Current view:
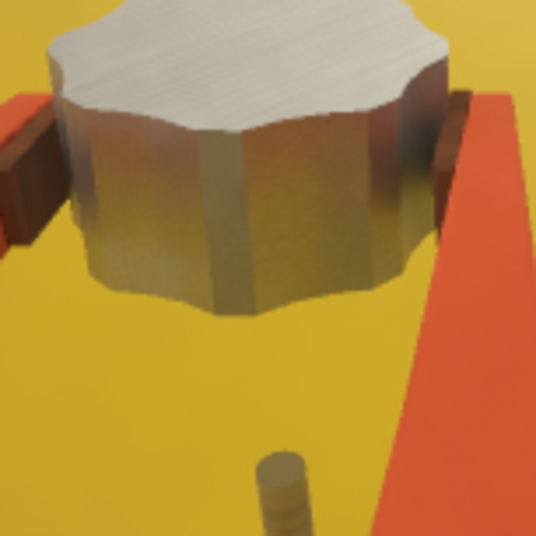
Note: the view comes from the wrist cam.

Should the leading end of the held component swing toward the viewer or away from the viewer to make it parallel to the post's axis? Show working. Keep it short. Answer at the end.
If it were straight, the held component would be seen about 57° from end-on
It's seen about 61° from end-on
Its back end leans 61 - 57 = 4° away from the viewer, so its leading end points toward the viewer
Answer: away
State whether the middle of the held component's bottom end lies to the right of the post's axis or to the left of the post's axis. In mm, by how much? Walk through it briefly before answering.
Leading end at (265,215), post at (280,468)
Gap along the axis ≈ 31.1 mm
Pushed straight on, it lands at (296,454)
Its miss has a component of 17.8 px to the right
Scale that way ≈ 9.65 px/mm
Offset = 17.8 / 9.65 = 1.8 mm
Answer: 1.8 mm right
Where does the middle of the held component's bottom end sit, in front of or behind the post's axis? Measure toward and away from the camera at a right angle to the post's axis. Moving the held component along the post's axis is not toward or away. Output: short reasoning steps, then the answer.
Leading end at (265,215), post at (280,468)
Gap along the axis ≈ 31.1 mm
Pushed straight on, it lands at (296,454)
Its miss has a component of 11.4 px away from the viewer
Scale that way ≈ 6.61 px/mm
Offset = 11.4 / 6.61 = 1.7 mm
Answer: behind
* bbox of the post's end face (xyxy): [255, 450, 305, 487]
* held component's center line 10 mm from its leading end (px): (258,120)
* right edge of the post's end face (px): (305,464)
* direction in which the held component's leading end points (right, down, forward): [-0.04, 0.89, 0.45]
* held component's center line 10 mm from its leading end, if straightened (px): (253,124)
